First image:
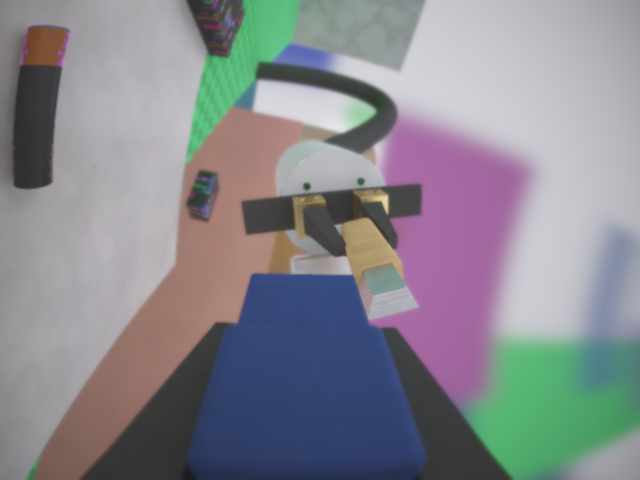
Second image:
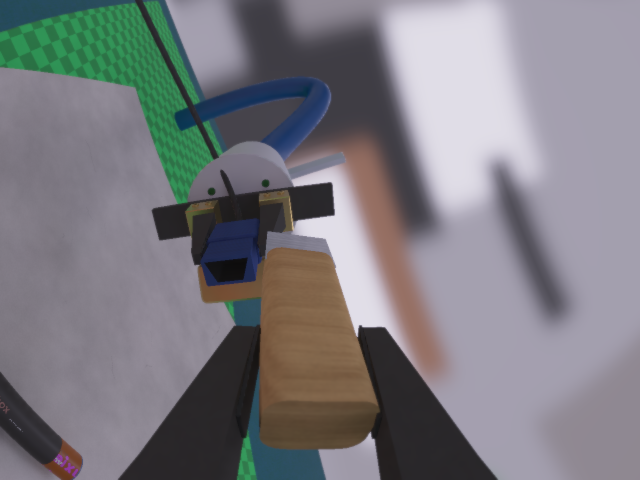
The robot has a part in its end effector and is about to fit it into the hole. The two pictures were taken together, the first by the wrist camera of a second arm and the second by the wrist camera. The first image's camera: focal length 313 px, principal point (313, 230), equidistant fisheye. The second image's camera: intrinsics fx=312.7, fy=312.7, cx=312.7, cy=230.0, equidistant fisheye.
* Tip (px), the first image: (391, 303)
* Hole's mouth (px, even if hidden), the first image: (302, 300)
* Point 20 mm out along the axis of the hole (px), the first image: (301, 259)
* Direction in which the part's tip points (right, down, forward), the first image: [0.04, 0.34, -0.94]
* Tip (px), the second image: (294, 248)
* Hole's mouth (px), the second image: (228, 270)
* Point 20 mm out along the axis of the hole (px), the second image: (220, 297)
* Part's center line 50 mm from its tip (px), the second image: (309, 363)
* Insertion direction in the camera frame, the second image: [-0.10, -0.34, 0.93]
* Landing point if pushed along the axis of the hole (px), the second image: (291, 223)
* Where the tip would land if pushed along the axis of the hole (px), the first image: (413, 352)
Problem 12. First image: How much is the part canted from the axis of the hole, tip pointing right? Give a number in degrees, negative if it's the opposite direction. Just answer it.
0
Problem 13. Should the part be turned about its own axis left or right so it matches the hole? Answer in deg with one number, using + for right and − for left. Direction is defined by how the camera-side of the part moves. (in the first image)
16
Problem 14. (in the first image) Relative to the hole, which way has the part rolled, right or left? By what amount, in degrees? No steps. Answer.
Left, 16 deg
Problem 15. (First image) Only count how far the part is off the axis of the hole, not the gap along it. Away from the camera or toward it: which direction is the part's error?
Away from the camera.
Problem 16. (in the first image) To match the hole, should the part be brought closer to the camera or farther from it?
Closer
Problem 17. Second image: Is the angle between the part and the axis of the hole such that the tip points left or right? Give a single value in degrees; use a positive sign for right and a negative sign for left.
0
